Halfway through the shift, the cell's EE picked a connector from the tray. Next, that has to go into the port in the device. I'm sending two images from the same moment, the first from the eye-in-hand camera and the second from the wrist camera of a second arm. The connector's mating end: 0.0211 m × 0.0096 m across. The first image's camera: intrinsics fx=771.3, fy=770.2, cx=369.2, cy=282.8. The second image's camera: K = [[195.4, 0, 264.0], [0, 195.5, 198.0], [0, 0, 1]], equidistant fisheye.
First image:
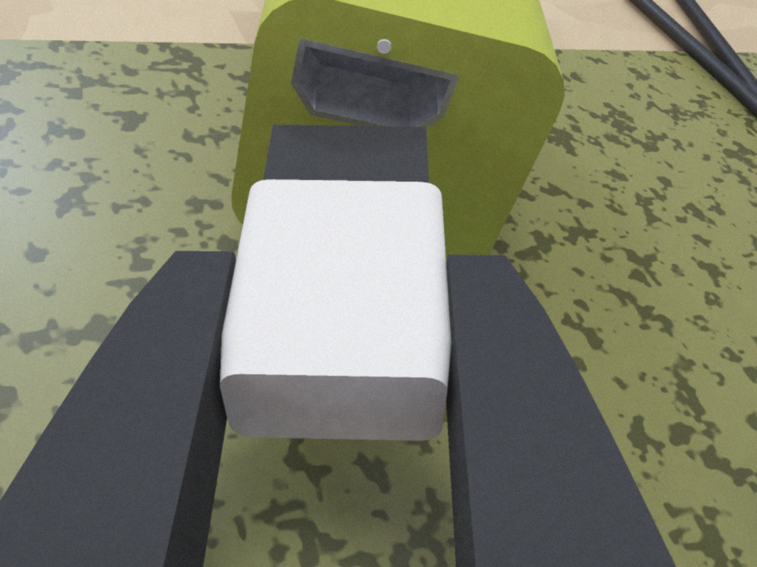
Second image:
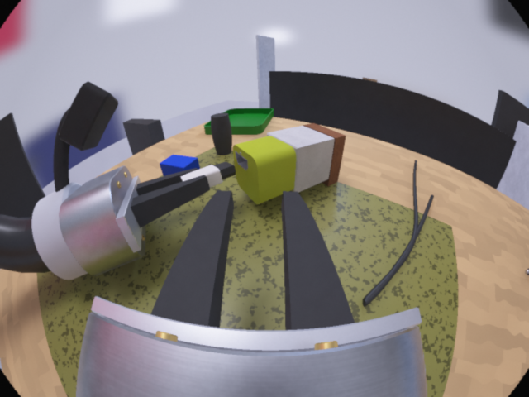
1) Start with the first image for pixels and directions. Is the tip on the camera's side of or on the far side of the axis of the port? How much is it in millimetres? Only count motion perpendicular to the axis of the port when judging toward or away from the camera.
3.9 mm to the far side
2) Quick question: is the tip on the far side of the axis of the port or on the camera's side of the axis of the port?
Far side
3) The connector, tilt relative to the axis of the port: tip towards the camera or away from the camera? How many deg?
1° towards
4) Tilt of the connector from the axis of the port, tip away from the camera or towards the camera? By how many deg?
1° towards
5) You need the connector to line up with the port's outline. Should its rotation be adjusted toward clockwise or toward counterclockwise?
It should be adjusted toward clockwise.
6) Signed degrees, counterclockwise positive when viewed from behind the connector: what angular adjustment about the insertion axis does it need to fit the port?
-14
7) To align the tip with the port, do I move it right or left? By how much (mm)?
2.6 mm right
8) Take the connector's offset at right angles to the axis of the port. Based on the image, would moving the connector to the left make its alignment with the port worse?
Yes
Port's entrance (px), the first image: (370,92)
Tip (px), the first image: (350,152)
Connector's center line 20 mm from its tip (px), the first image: (344,251)
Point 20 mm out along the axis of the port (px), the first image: (368,175)
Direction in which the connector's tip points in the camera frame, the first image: [0.02, -0.73, 0.68]
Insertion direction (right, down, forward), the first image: [0.02, -0.71, 0.70]
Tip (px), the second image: (231,168)
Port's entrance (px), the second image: (241,161)
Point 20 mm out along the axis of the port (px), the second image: (220,168)
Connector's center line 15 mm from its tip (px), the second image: (215,173)
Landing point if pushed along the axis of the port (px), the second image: (241,165)
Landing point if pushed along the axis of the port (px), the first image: (352,114)
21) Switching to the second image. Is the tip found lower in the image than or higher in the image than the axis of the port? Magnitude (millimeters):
2.9 mm lower
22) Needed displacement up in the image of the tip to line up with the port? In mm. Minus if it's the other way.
2.9
